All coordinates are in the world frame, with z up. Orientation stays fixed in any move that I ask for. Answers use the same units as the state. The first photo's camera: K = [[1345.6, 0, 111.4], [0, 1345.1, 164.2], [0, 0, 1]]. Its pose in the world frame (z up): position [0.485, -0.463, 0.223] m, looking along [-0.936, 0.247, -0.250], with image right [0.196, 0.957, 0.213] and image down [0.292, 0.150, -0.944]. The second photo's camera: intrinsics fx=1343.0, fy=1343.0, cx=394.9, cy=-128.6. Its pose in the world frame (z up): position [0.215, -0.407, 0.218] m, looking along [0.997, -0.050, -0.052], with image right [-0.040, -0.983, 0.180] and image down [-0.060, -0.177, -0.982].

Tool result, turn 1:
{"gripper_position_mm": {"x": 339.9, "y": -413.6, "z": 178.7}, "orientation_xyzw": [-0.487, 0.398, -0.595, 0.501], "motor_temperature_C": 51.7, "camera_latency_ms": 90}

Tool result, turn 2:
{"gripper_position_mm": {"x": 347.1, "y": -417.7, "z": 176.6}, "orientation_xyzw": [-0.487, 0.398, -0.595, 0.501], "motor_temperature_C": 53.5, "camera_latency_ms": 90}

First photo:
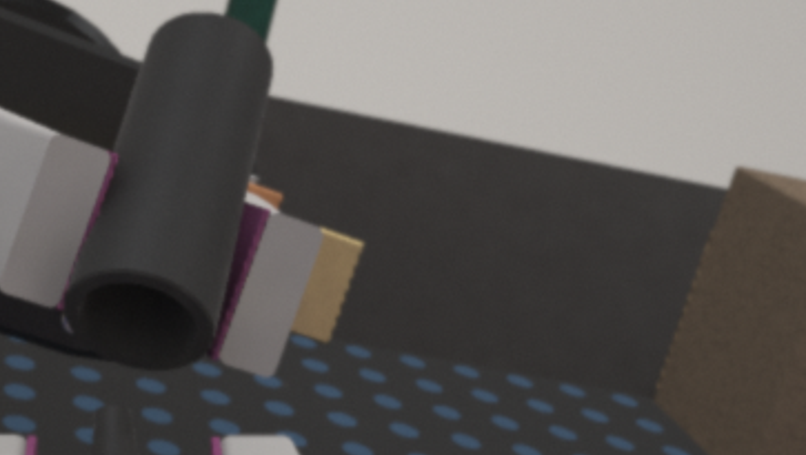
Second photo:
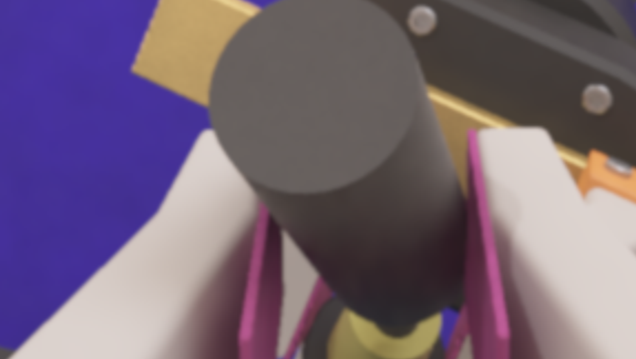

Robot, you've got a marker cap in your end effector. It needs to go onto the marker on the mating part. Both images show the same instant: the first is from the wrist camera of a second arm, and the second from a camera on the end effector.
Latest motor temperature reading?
53.5 C
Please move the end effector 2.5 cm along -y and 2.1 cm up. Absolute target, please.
{"x": 347.1, "y": -442.7, "z": 197.6}
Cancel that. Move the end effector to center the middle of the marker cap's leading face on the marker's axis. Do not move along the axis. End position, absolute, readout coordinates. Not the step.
{"x": 347.7, "y": -421.1, "z": 177.1}
